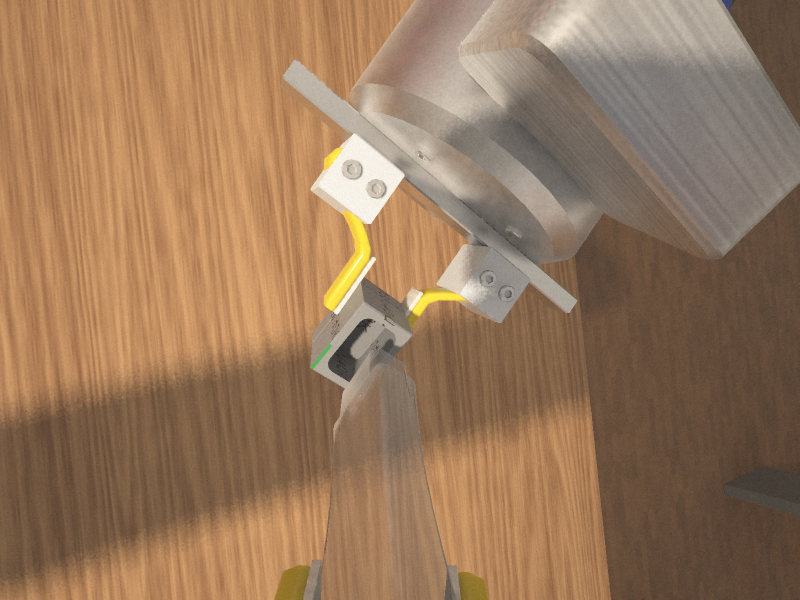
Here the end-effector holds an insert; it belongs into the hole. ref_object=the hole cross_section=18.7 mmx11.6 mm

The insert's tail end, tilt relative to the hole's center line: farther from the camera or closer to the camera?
closer
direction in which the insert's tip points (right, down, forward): [-0.07, -0.30, 0.95]
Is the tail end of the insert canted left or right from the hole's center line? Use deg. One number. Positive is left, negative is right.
3
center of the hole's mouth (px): (361,352)
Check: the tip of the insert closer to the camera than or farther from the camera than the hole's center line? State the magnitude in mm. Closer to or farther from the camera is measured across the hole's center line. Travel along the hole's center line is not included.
5.6 mm farther
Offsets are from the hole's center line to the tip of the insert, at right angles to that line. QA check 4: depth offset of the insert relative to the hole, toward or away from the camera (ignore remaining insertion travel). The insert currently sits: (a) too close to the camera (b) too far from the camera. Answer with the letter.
b
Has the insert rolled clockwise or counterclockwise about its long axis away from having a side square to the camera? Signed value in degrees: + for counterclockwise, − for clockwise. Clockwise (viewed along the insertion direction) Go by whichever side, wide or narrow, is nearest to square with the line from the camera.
-33
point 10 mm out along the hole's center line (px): (364,370)
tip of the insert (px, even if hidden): (373,380)
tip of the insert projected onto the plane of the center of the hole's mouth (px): (371,369)
